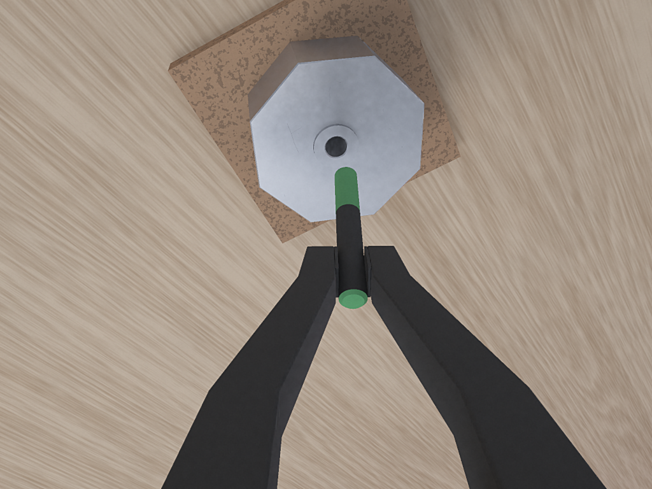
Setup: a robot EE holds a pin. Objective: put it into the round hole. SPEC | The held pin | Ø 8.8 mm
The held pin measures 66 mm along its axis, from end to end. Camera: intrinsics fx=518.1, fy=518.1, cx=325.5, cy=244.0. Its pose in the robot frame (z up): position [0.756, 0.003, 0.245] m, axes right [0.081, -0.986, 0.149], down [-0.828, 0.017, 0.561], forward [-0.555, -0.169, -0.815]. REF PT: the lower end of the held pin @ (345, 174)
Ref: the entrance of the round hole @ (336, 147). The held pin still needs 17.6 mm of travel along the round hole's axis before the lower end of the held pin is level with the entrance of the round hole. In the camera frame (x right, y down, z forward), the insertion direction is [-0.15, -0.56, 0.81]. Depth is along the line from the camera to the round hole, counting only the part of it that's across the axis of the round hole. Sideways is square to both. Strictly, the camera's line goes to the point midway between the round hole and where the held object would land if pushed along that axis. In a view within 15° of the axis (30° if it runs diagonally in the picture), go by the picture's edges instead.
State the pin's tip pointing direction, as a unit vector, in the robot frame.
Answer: [0.16, -0.13, -0.98]
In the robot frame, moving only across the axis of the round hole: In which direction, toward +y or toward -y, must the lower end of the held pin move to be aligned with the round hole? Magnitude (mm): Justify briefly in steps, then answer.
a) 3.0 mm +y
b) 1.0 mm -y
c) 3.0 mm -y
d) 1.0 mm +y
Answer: Move to the right ≈ 0.7 mm, along [0.43, -0.90, 0.00]
Move further from the camera ≈ -3.9 mm, along [-0.90, -0.43, 0.00]
y: 0.7 × -0.9 + -3.9 × -0.43 = 1.0 mm
=> d
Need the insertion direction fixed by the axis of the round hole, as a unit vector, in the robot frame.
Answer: [0.00, 0.00, -1.00]
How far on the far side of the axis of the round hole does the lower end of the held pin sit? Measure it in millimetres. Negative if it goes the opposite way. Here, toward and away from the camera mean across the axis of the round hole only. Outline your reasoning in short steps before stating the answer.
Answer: Tip at (345, 174), round hole at (336, 147)
Gap along the axis ≈ 17.6 mm
Pushed straight in, it lands at (338, 155)
Its miss has a component of 8.5 px further from the camera
Scale that way ≈ 2.17 px/mm
Offset = 8.5 / 2.17 = 3.9 mm
=> +3.9
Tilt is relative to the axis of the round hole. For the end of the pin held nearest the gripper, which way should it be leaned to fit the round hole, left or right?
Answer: right
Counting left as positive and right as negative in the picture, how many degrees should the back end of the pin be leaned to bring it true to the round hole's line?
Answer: -11°
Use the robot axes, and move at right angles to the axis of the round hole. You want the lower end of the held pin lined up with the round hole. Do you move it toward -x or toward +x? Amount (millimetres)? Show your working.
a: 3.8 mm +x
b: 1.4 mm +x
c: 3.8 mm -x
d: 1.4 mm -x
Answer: Move to the right ≈ 0.7 mm, along [0.43, -0.90, 0.00]
Move further from the camera ≈ -3.9 mm, along [-0.90, -0.43, 0.00]
x: 0.7 × 0.43 + -3.9 × -0.9 = 3.8 mm
=> a
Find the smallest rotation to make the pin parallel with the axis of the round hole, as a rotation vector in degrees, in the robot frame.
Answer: [7, 9, 0]
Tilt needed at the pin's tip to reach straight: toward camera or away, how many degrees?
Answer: Away, 5°
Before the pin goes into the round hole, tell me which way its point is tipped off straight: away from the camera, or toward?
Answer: Toward
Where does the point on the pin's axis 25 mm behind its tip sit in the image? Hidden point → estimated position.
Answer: (348, 215)
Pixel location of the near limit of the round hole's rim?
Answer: (332, 137)
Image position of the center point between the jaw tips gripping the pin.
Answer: (350, 259)
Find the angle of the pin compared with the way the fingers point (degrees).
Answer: 20 degrees
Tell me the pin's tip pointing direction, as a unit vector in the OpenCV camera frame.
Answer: [-0.01, -0.68, 0.73]
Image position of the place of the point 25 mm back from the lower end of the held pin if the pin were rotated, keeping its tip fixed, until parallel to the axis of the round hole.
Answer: (358, 206)
